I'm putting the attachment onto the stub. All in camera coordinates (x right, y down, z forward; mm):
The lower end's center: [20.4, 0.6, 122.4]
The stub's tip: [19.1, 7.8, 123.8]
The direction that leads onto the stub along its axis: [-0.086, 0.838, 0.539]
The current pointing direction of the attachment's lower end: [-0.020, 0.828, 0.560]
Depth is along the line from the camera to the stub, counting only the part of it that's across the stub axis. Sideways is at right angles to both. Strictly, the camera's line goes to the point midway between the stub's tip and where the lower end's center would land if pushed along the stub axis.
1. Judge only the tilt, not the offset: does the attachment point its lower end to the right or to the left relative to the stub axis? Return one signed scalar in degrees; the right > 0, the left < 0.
3
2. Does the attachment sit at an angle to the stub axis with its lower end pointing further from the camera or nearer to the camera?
further
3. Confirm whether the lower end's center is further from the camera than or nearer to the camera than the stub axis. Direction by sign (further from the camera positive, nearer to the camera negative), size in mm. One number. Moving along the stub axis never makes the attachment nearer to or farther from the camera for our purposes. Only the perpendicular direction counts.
3
